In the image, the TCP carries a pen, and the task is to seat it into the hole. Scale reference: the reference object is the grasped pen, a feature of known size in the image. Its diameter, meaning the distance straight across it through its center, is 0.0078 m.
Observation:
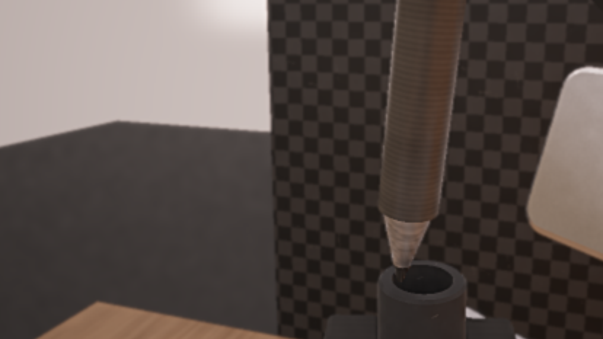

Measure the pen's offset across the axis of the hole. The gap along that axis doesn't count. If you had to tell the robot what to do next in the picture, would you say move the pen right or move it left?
I'd say move it right.
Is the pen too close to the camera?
Yes.
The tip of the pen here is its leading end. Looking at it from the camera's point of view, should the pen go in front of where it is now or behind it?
behind
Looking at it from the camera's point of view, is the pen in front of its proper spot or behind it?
front
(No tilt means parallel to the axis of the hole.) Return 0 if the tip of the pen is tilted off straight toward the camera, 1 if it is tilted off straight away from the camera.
1
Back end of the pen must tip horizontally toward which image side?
Left
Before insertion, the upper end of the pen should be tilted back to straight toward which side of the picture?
Left
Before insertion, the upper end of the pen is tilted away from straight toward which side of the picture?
Right
